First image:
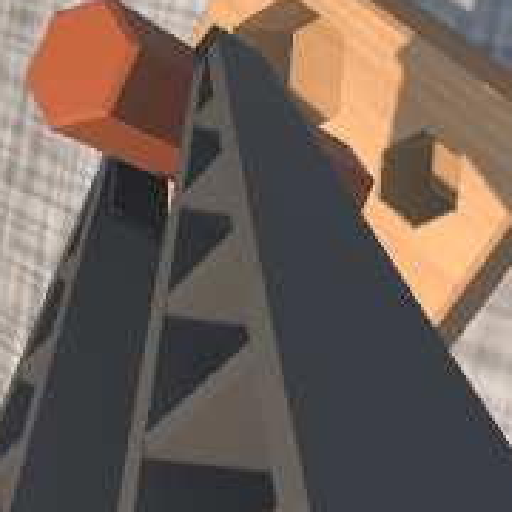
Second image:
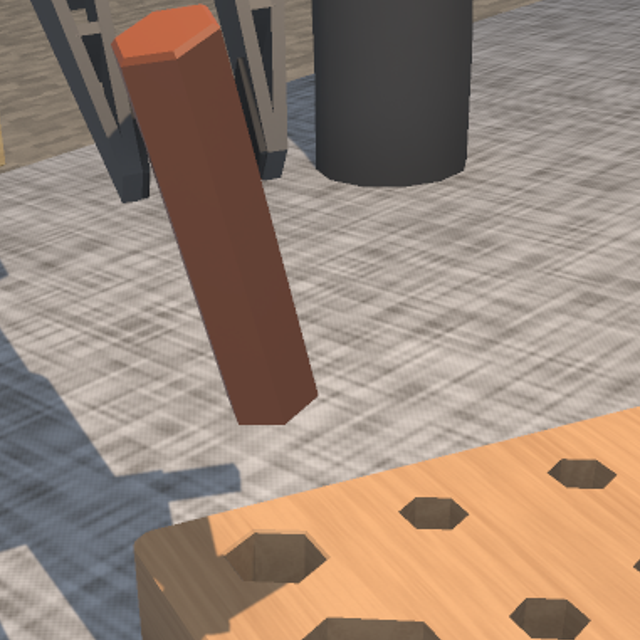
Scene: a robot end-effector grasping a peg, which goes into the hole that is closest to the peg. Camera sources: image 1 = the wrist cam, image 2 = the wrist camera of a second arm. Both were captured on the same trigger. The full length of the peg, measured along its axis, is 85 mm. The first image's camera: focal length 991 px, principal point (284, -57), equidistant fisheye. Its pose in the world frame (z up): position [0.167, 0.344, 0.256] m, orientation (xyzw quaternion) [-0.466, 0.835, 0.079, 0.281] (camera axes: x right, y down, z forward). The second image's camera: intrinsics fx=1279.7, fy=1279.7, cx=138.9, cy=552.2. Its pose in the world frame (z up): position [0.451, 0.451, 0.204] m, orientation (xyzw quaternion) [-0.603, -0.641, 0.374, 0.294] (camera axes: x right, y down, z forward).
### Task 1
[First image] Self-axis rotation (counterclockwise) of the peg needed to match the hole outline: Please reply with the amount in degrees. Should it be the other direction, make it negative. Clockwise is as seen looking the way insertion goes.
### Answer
+11

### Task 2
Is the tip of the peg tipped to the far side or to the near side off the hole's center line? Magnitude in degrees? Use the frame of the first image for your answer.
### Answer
Far side, 8 deg

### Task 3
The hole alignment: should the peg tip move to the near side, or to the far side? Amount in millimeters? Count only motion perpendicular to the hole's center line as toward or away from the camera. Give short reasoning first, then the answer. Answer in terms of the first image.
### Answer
The first image: tip at (330, 191), hole at (417, 179)
The second image: tip at (273, 400), hole at (275, 555)
Let g be the gap along the axis, d the offset away from the first image's camera, and s the offset downward in the first image
s ≈ -0.8 mm
In the first image it looks 18.3 mm out along the axis: 0.43 g + 0.9 d = 18.3
In the second image it looks 33.7 mm out along the axis: 0.83 g - 0.18 d + 0.52 s = 33.7
Solving: g = 41.2 mm, d = 0.6 mm
So: Near side, 0.6 mm
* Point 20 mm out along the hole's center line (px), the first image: (380, 186)
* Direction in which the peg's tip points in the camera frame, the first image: [0.46, 0.42, 0.78]
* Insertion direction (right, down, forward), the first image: [0.54, 0.13, 0.83]
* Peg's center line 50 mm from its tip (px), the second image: (214, 203)
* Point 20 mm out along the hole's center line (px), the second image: (274, 481)
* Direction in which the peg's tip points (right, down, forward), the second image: [0.30, 0.67, 0.68]
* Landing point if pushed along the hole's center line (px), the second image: (276, 557)
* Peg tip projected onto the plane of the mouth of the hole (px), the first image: (415, 176)

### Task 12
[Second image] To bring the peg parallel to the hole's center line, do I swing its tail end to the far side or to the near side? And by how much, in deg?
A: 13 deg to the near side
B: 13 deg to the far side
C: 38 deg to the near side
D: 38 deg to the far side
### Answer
B
